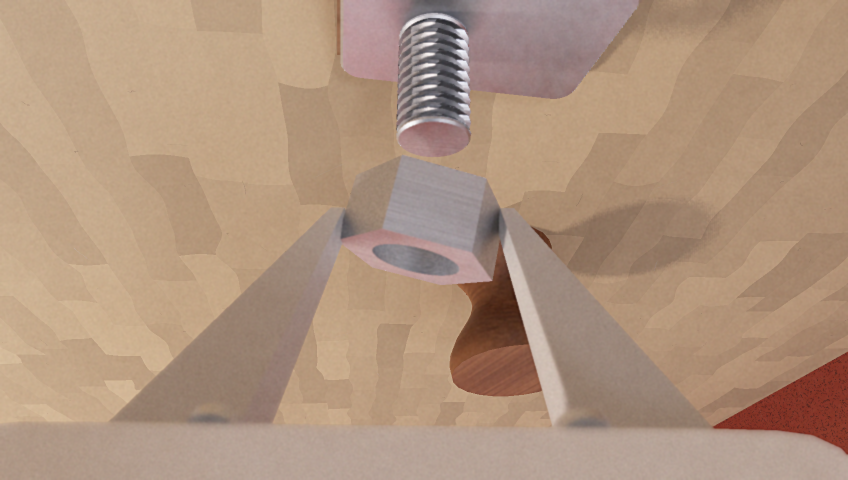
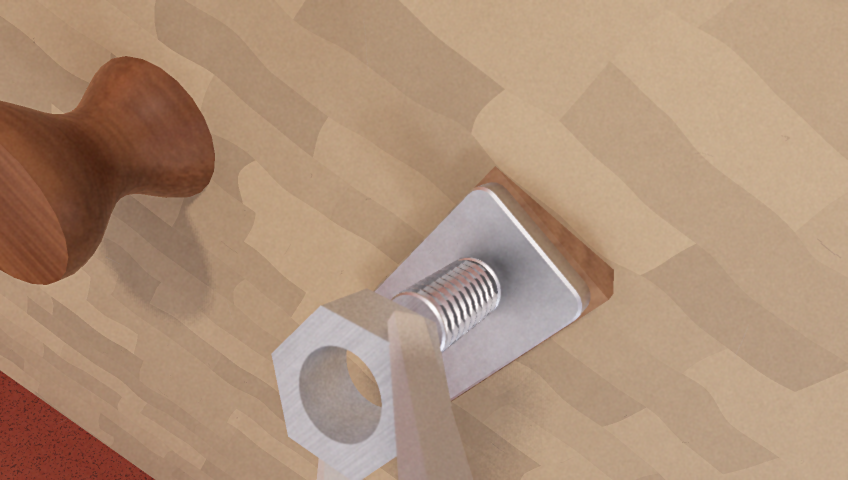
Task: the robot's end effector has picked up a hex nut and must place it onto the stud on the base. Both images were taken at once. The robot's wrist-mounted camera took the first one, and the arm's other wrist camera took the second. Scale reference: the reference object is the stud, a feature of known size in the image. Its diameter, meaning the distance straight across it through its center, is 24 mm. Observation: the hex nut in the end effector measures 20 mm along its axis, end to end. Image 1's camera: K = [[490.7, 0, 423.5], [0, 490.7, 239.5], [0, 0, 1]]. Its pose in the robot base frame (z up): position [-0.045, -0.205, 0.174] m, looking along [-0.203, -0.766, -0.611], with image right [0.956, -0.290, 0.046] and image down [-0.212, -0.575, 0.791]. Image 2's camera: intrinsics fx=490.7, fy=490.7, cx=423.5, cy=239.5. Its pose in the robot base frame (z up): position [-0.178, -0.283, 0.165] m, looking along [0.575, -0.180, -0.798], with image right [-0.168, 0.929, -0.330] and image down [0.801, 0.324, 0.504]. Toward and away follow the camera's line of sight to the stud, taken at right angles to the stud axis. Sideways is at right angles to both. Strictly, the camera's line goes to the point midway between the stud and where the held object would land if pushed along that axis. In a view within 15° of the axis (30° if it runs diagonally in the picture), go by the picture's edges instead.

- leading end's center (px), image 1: x=431, y=194
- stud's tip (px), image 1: x=433, y=140
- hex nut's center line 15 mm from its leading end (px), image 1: x=419, y=242
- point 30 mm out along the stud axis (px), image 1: x=433, y=232
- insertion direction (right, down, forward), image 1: [0.01, -0.95, 0.31]
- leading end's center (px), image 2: x=382, y=365
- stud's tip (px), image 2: x=413, y=327
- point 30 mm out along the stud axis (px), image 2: x=347, y=372
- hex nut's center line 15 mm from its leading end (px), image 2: x=351, y=386
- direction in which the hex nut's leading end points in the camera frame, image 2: [0.45, -0.12, 0.88]
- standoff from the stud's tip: 20.1 mm
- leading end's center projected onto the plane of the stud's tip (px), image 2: x=423, y=336
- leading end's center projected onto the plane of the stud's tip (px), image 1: x=431, y=133
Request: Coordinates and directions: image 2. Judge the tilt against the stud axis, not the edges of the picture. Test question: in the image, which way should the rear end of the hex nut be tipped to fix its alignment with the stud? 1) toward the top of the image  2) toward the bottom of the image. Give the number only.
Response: 2
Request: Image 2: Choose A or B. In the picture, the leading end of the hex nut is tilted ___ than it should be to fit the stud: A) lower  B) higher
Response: A
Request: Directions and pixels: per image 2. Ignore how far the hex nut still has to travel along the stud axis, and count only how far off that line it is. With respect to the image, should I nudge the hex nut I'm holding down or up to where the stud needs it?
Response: up
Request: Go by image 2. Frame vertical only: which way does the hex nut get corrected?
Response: Toward the top
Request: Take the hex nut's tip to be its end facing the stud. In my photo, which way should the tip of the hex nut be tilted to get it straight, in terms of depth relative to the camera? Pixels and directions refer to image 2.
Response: Toward the camera
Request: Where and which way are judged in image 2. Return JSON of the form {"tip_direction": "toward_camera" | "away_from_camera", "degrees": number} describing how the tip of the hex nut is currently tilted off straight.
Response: {"tip_direction": "away_from_camera", "degrees": 11.9}
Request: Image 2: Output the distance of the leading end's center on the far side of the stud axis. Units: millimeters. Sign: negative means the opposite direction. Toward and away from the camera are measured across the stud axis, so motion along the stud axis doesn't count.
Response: -1.6
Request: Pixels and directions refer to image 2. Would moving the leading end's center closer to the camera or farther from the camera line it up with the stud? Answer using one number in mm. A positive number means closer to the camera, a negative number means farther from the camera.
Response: -1.6
